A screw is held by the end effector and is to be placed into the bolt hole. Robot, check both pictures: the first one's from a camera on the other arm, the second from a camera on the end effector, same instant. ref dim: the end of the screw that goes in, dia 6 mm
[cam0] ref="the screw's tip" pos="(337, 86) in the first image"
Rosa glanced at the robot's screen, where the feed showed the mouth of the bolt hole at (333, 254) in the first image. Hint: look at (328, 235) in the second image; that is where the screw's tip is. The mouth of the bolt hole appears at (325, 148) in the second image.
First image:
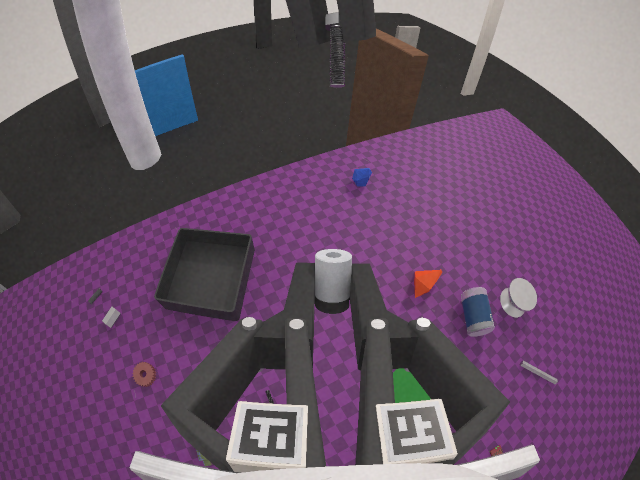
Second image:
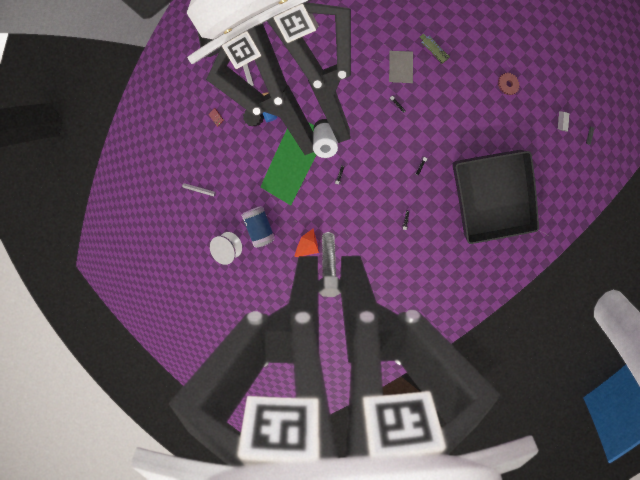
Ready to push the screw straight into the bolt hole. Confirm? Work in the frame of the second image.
Yes. It's lined up and straight, so push it straight in.
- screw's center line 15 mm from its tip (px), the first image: (337, 49)
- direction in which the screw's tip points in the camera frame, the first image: [-0.01, 0.95, 0.31]
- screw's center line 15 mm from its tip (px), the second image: (329, 262)
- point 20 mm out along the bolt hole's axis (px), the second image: (326, 169)
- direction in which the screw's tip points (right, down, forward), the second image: [-0.01, -0.81, 0.59]
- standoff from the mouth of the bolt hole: 67.5 mm
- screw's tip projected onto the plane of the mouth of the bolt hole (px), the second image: (325, 148)
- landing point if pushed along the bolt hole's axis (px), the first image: (333, 254)
